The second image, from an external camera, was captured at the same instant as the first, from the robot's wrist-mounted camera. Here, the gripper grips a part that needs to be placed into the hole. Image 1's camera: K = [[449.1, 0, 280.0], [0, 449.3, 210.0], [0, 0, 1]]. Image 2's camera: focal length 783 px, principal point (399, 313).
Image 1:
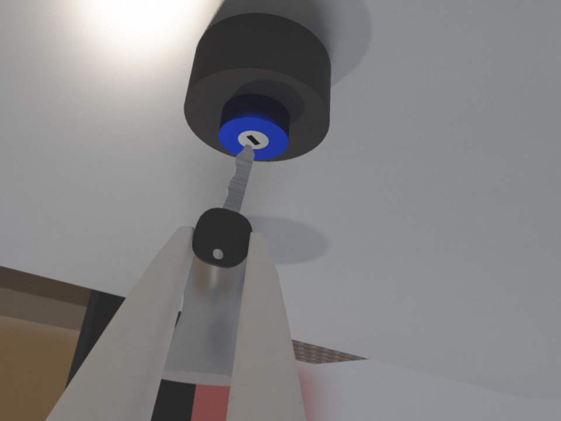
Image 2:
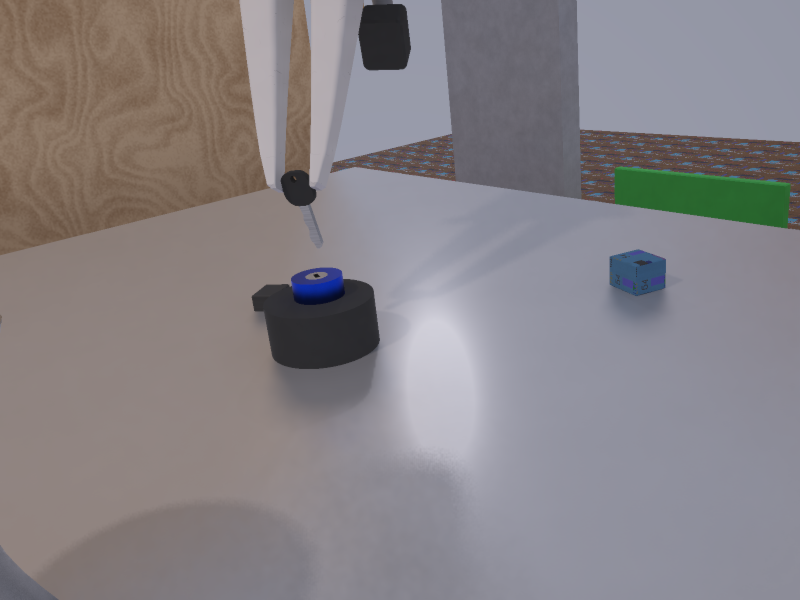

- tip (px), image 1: (247, 146)
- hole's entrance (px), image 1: (253, 140)
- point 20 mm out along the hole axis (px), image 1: (248, 182)
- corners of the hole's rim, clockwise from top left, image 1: (245, 136), (251, 134), (260, 143), (255, 145)
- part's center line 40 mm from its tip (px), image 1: (219, 249)
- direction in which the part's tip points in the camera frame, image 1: [0.22, -0.92, 0.33]
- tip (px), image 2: (319, 247)
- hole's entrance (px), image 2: (316, 275)
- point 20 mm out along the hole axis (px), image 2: (311, 240)
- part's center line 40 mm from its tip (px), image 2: (295, 181)
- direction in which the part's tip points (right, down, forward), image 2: [0.27, 0.86, 0.44]
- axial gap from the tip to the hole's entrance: 1.21 cm
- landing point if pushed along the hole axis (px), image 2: (322, 268)
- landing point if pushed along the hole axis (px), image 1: (251, 119)
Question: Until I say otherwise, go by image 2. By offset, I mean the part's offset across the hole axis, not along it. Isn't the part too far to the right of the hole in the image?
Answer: Yes
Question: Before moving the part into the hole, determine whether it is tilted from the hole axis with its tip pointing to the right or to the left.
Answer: right
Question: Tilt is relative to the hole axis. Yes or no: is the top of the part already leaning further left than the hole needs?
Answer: yes
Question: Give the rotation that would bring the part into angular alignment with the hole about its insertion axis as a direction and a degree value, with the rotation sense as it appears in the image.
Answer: clockwise 41 deg
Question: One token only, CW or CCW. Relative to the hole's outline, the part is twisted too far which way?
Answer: CCW
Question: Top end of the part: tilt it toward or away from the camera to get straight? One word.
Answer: away
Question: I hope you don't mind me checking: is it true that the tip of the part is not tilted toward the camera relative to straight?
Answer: Yes
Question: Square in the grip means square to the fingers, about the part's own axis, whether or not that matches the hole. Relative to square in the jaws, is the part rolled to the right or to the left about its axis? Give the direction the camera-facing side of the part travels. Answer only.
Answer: left
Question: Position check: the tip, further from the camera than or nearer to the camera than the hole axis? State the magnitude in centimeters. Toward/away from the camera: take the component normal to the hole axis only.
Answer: further, 1.24 cm
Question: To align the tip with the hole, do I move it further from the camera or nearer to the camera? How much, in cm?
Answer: nearer, 1.24 cm
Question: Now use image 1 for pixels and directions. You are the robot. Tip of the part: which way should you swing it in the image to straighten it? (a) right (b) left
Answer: b
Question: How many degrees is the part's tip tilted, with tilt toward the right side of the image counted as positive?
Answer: 7°
